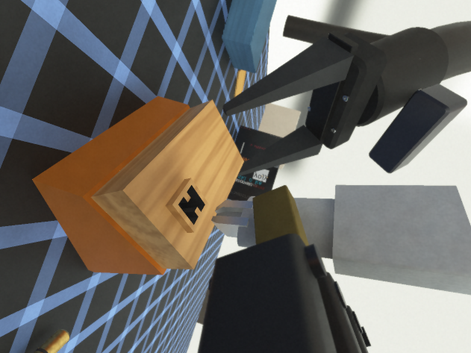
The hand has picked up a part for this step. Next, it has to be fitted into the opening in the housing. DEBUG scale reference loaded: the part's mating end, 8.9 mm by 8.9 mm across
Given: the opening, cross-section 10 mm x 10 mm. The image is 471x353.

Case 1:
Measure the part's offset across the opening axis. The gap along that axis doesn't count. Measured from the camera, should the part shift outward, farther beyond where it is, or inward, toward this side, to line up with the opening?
Inward

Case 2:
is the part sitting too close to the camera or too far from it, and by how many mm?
too far from the camera, 3.3 mm

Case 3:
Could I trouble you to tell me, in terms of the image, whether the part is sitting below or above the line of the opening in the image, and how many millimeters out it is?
Below, 5.5 mm

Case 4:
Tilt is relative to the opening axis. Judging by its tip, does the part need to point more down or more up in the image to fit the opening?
down

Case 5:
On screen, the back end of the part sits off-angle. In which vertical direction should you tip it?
Up

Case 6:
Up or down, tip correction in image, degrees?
Down 9°

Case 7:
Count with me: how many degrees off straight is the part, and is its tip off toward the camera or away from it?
3 degrees, toward the camera.

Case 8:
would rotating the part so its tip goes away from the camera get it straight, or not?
yes

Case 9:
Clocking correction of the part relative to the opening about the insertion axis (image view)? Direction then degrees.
CW 10 deg
